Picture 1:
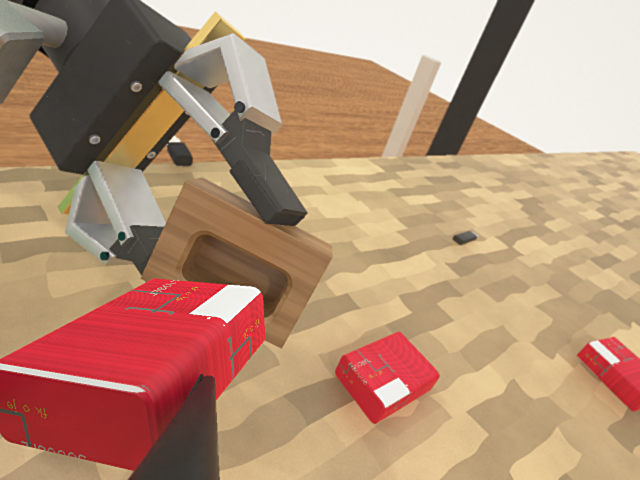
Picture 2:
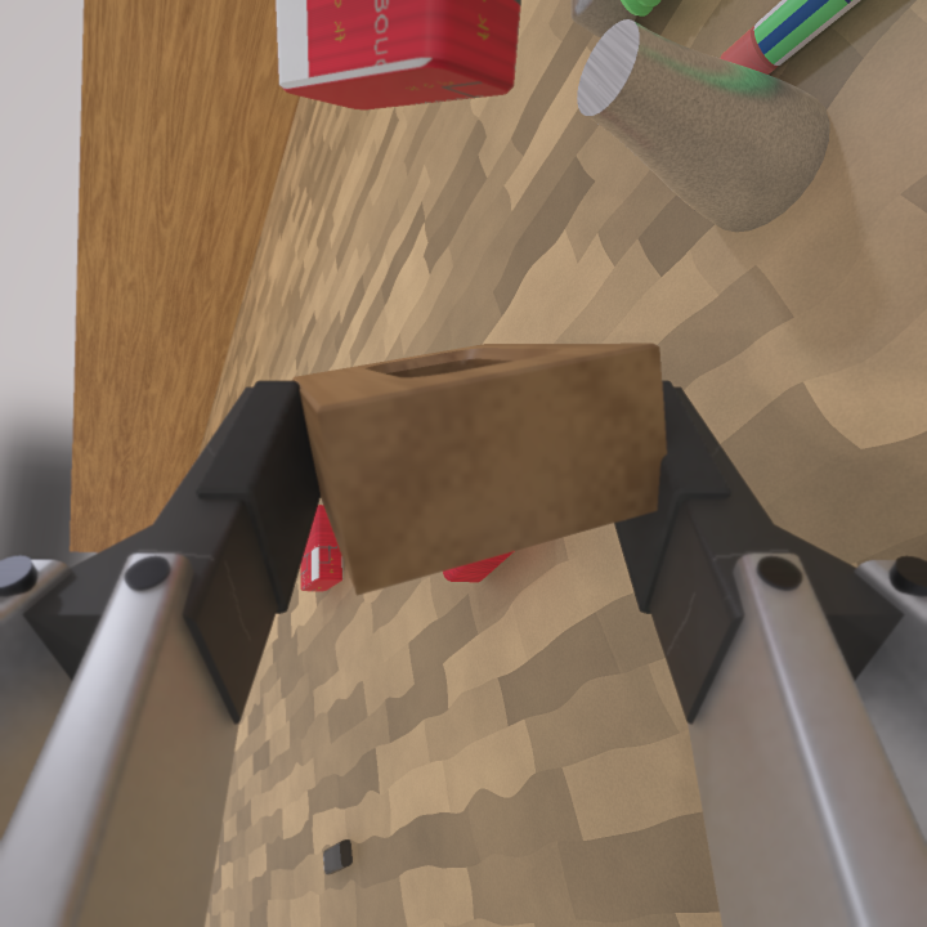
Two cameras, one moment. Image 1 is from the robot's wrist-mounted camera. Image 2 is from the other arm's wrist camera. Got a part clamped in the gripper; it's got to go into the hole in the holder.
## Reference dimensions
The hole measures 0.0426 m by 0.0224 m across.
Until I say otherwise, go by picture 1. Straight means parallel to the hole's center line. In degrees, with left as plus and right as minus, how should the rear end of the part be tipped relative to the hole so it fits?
-14.3°
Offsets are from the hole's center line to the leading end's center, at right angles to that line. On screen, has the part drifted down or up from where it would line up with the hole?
Up
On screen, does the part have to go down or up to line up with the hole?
Down
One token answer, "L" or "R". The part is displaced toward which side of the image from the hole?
R
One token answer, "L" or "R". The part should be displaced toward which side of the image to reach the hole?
L
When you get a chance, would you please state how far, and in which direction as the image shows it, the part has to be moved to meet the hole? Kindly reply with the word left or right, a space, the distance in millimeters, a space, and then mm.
left 1.3 mm
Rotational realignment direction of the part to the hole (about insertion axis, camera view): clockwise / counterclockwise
clockwise
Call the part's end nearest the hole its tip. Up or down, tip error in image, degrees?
Up 3.1°
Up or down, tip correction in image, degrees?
Down 3.1°
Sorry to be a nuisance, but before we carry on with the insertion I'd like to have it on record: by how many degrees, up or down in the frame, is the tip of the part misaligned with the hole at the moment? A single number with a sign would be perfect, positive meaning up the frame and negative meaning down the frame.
+3.1°
